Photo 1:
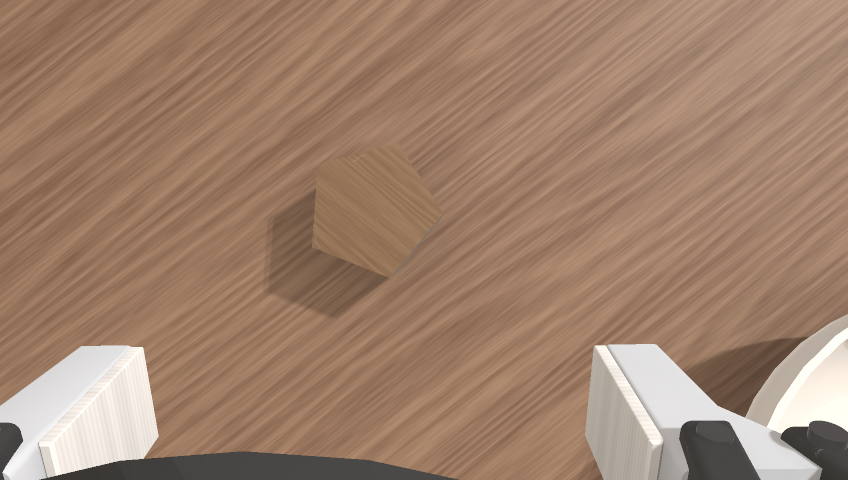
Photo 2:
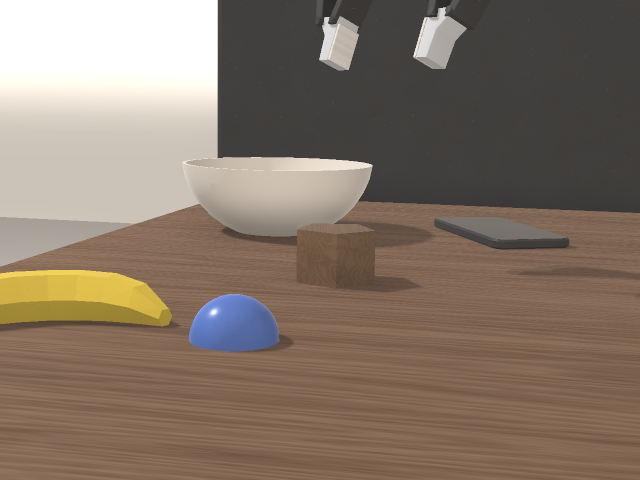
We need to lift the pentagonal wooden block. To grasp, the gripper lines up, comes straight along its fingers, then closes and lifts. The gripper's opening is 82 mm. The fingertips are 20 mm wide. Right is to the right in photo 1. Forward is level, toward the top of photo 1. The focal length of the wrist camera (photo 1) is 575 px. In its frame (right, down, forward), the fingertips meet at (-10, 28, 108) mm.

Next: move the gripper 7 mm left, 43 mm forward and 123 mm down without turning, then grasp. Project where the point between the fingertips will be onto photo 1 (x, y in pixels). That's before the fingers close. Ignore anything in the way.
(382, 214)

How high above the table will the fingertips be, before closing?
21 mm

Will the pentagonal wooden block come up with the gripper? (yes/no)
yes

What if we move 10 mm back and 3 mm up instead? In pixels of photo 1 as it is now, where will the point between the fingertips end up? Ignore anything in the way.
(366, 452)

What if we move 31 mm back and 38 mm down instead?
(384, 479)

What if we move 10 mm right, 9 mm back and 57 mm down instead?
(422, 375)
